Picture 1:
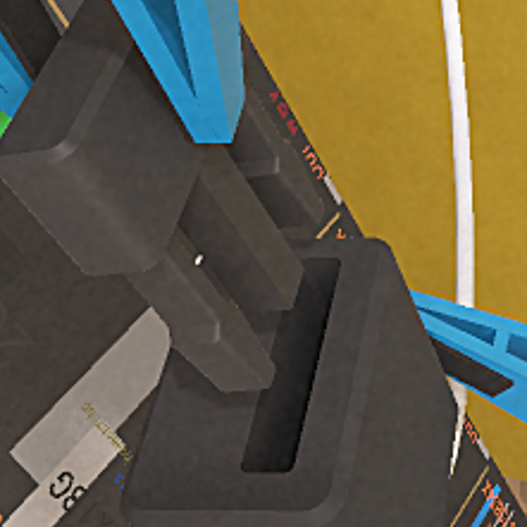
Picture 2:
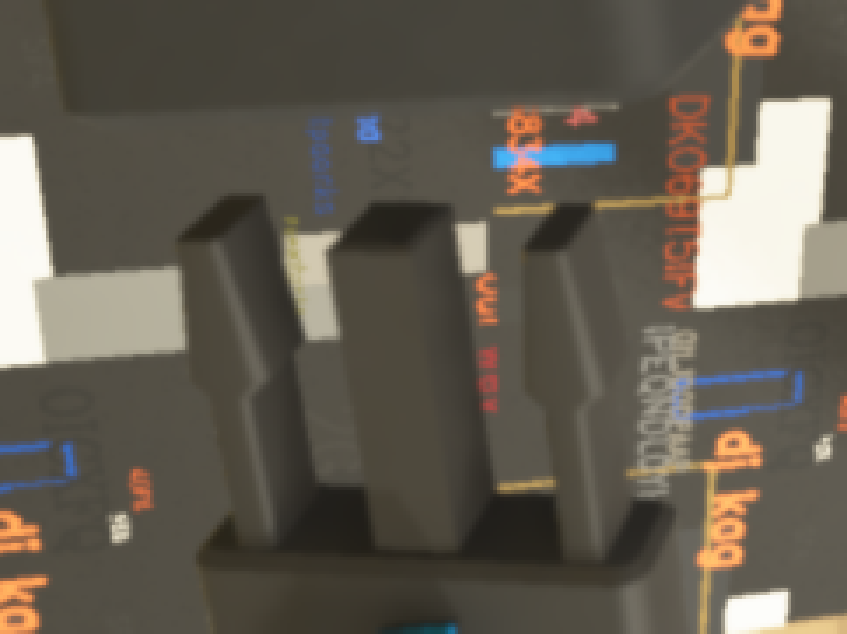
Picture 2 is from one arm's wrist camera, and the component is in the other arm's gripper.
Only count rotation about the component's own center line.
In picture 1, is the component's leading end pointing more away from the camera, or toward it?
Away

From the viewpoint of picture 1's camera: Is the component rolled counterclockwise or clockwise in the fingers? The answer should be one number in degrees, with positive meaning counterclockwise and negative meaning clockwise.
-1

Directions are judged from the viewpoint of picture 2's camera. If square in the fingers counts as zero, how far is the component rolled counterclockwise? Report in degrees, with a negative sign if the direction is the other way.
1
